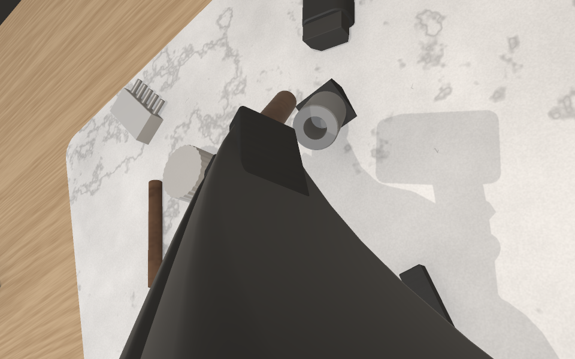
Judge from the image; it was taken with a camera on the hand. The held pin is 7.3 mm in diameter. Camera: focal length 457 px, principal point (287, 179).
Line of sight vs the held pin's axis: 20 degrees
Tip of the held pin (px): (285, 101)
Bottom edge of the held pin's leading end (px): (285, 112)
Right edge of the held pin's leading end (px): (296, 102)
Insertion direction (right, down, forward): [0.21, -0.35, 0.91]
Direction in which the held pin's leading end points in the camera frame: [0.21, -0.42, 0.88]
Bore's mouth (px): (315, 128)
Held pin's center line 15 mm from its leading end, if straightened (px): (274, 111)
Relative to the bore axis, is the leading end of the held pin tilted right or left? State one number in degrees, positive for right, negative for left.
0
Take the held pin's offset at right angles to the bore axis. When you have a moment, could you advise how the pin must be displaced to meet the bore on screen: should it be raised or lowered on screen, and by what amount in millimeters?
Lowered, 13.2 mm
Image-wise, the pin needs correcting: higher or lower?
Lower
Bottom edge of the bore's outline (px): (314, 139)
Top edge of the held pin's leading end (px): (285, 90)
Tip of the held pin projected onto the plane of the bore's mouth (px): (297, 91)
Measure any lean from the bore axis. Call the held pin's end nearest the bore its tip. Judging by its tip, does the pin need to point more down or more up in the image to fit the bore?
down
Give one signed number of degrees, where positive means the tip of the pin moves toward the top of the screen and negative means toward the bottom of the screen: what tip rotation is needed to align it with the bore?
-5
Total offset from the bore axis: 14.8 mm
